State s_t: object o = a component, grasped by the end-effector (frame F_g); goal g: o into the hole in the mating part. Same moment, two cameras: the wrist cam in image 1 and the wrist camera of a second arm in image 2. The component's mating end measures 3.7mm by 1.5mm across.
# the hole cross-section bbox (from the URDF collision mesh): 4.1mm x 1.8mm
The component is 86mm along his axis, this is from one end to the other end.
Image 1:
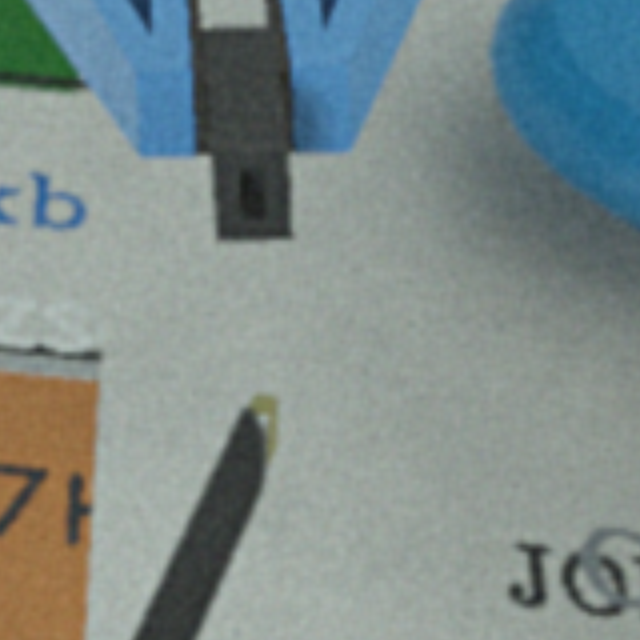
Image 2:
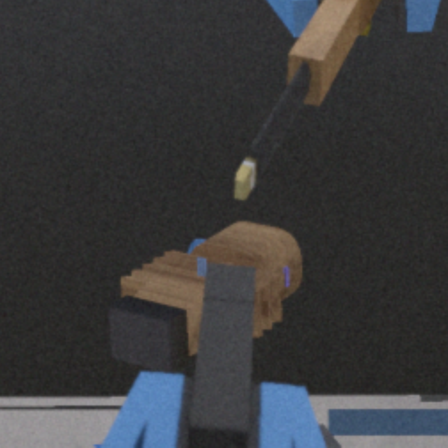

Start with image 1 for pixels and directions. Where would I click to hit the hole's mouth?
(253, 195)

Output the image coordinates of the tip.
(268, 413)

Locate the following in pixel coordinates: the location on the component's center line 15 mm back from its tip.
(211, 540)

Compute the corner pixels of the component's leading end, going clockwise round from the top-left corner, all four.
(259, 393), (277, 395), (277, 434), (260, 431)

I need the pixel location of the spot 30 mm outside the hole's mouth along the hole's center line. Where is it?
(275, 400)

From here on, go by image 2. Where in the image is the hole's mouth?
(229, 290)

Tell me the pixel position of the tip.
(239, 189)

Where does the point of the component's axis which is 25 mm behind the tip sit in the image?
(290, 103)

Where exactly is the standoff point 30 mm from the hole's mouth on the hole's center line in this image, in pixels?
(240, 144)

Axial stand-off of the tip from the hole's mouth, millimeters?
24.9 mm

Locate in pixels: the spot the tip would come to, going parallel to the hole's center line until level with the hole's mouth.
(229, 317)

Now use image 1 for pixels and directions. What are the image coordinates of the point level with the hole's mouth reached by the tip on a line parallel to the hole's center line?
(250, 242)

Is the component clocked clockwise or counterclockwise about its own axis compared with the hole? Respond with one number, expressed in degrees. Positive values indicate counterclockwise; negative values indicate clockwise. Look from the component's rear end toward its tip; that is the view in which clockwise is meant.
-1

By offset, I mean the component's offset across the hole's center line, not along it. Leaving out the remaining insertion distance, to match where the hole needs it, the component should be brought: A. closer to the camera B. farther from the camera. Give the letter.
A

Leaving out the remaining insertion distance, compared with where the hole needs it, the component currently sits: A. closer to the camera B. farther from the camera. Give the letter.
B

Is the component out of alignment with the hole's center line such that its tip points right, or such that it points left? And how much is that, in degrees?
16 deg right

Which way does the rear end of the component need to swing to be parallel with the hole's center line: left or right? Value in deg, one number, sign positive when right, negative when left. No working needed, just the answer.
16
